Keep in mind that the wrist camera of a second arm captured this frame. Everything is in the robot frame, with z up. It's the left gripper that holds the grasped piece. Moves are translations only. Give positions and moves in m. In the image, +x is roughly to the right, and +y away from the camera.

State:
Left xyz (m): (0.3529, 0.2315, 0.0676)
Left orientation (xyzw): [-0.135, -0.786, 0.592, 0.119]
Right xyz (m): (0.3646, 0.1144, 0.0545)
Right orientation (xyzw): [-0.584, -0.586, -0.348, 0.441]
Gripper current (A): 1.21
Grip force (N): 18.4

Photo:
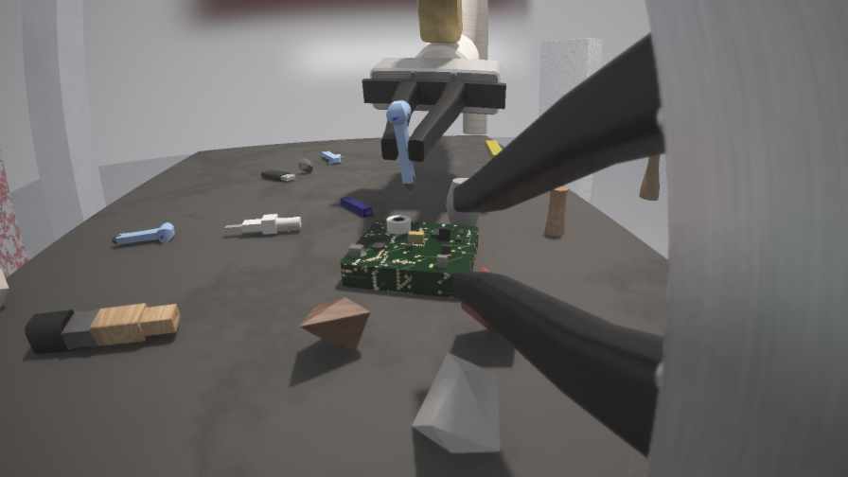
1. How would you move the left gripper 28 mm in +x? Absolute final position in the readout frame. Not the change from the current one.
(0.3809, 0.2315, 0.0676)
